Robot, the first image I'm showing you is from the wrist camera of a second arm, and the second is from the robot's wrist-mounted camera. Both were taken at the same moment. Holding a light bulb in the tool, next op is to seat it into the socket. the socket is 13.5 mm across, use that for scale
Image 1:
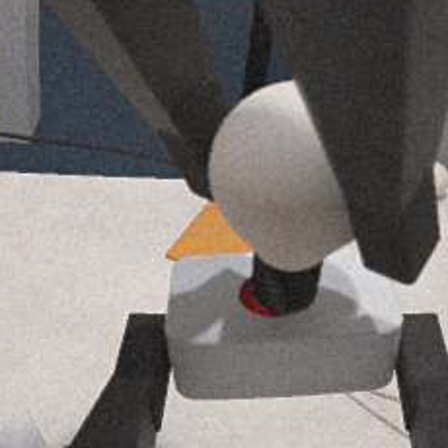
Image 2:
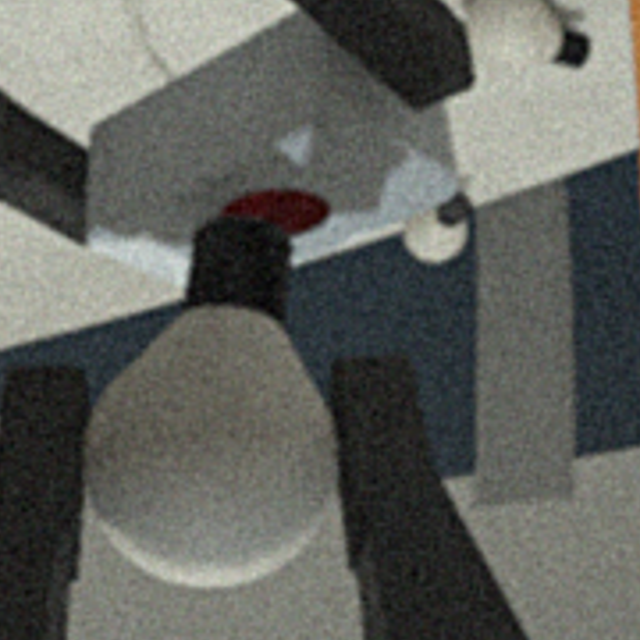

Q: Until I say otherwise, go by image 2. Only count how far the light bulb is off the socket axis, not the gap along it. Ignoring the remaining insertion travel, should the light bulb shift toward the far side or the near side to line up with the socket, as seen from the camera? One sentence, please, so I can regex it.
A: It should shift toward the far side.

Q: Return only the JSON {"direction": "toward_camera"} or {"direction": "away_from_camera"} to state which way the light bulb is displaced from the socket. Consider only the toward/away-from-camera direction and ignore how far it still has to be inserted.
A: {"direction": "toward_camera"}

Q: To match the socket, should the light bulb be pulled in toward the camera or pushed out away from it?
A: Pushed out

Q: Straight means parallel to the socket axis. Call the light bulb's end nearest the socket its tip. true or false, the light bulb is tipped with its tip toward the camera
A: false

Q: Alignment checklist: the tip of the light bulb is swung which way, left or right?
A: right

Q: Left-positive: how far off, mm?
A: 3.8 mm
